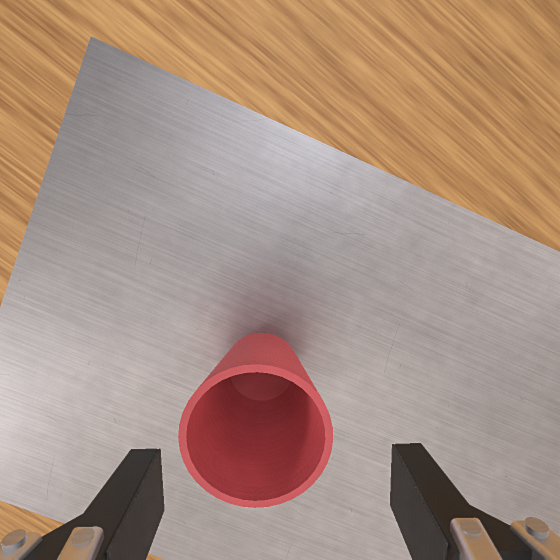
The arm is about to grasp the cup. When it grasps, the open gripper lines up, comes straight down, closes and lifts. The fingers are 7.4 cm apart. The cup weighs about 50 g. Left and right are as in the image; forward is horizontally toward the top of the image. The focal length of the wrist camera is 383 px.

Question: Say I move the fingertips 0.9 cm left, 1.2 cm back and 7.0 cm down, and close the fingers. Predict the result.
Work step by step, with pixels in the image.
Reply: Open fingertips: [185, 409] and [331, 406]
Their height above the table: 5.4 cm
Way in: clear.
The fingers overlap it by 2.7 cm from their tips.
Width at the pads: 6.7 cm
Once gripped, the pads press on it head-on.
Weight: about 50 g
Center of mass: [259, 395], 0.0 cm horizontally from the middle of where it's gripped
The pads can hold that.
Answer: It's held firmly, and lifts cleanly.
